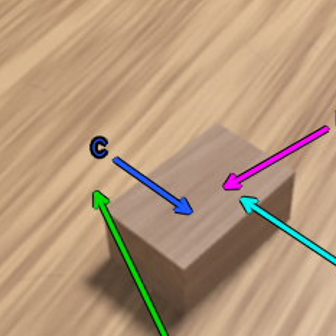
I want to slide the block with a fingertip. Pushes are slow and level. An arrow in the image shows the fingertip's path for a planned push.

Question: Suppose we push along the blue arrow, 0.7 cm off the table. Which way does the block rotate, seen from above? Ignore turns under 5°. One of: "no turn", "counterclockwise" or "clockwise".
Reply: no turn
